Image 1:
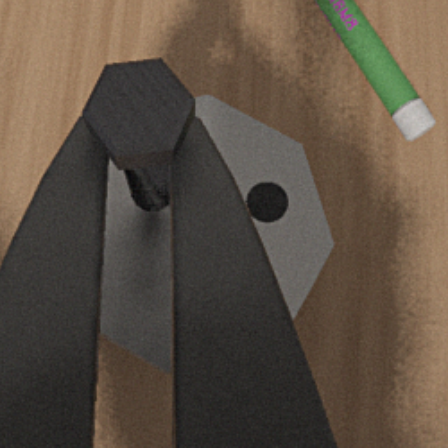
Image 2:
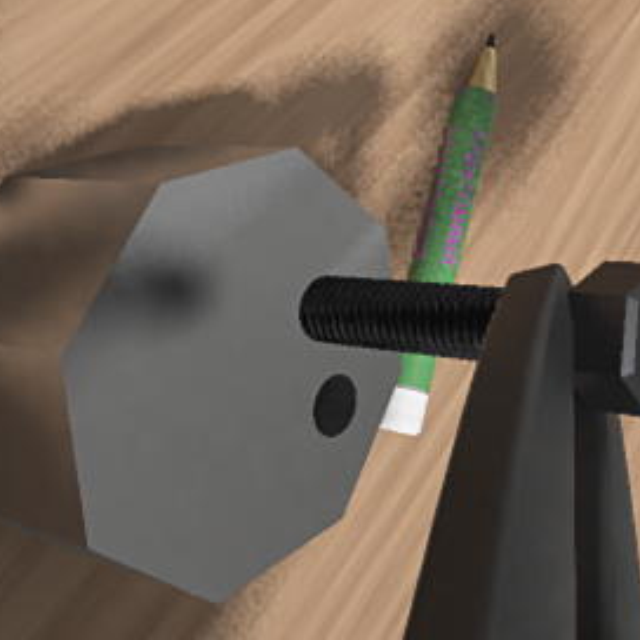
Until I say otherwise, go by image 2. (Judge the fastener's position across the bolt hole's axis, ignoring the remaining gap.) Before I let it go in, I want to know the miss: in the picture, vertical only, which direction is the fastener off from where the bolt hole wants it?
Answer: Up
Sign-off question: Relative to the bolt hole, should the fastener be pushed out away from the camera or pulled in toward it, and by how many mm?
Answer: Out away from the camera, 23.6 mm
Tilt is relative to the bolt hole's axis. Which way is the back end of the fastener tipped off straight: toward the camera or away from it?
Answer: The back end is tipped toward the camera.
